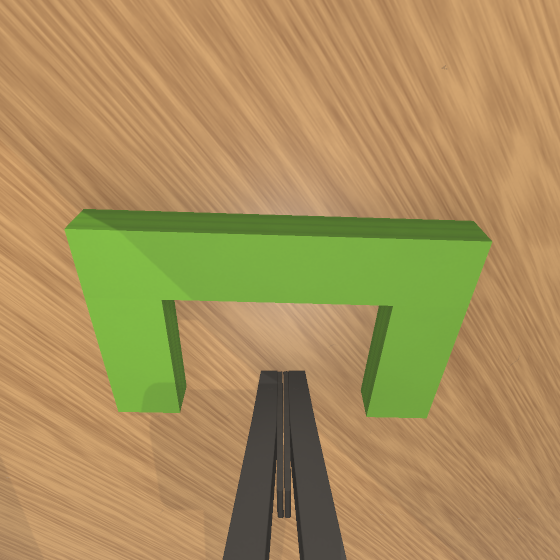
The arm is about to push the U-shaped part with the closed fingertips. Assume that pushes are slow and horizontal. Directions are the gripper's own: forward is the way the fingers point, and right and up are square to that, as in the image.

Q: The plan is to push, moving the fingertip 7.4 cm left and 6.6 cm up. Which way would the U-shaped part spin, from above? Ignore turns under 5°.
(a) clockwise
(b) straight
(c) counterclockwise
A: a
